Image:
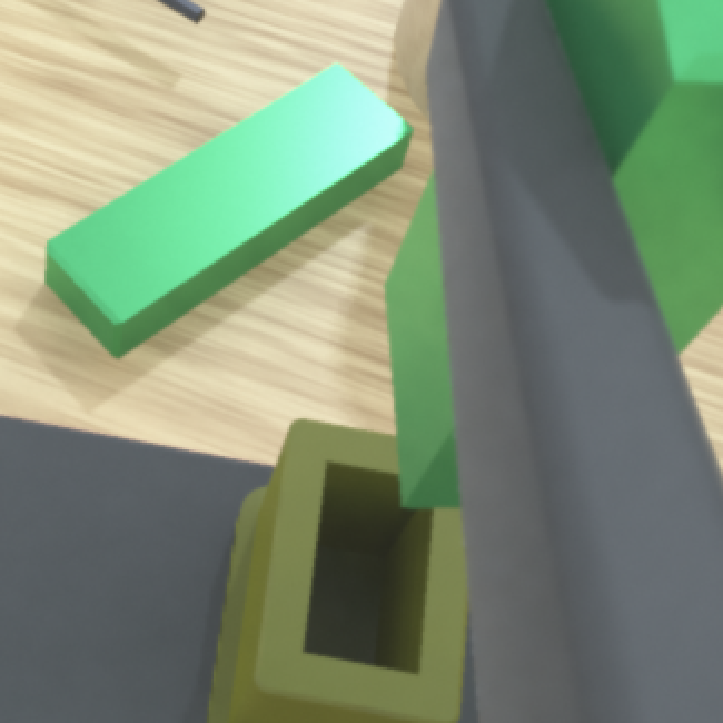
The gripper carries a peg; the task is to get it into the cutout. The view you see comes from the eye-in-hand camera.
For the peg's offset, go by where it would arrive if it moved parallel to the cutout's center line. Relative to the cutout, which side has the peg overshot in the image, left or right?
Right

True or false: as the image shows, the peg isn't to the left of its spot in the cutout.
True

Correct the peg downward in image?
Yes

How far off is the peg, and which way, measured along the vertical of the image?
3.9 mm toward the top

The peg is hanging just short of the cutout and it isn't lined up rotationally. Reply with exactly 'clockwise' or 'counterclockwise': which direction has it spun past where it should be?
counterclockwise

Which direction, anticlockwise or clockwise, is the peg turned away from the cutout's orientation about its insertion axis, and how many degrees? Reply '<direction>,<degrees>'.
anticlockwise,10
